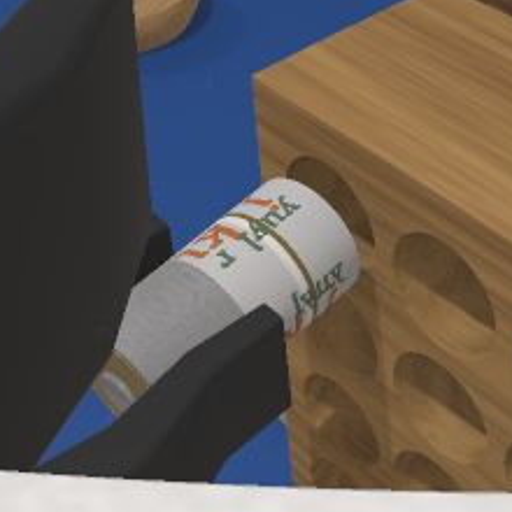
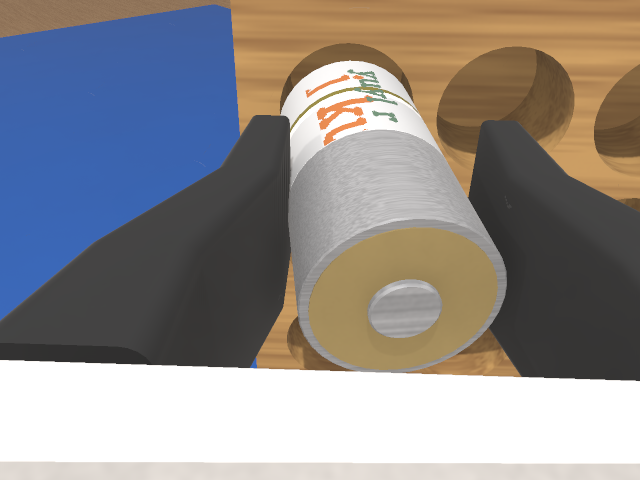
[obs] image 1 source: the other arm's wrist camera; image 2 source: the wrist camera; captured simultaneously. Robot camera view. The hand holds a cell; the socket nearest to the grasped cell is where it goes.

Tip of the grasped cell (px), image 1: (309, 233)
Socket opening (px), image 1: (329, 217)
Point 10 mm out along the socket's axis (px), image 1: (290, 240)
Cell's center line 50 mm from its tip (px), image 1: (122, 391)
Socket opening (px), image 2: (346, 111)
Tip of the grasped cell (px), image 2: (346, 126)
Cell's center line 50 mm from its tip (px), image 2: (403, 306)
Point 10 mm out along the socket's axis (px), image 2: (346, 131)
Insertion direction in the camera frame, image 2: [0.03, -0.56, 0.83]
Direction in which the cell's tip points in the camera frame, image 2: [-0.10, -0.60, 0.80]
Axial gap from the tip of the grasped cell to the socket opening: 5 mm
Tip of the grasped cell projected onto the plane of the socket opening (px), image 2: (346, 116)
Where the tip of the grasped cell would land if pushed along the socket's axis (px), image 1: (329, 221)
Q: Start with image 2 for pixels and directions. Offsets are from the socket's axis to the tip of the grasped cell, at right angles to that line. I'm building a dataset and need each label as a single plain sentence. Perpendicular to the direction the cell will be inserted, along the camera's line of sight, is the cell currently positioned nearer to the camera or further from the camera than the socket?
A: It is positioned further from the camera.
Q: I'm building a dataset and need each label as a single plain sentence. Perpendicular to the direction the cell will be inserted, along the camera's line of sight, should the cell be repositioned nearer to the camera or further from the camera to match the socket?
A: It should be repositioned nearer to the camera.
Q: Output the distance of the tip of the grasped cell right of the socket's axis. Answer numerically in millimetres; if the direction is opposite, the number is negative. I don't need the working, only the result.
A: 0
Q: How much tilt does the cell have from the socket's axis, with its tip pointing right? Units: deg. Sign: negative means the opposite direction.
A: -7.8
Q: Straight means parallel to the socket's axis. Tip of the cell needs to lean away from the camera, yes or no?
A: Yes
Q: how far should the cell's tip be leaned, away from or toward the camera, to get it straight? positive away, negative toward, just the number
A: +3.4°
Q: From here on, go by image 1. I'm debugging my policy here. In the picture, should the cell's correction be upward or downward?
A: Upward
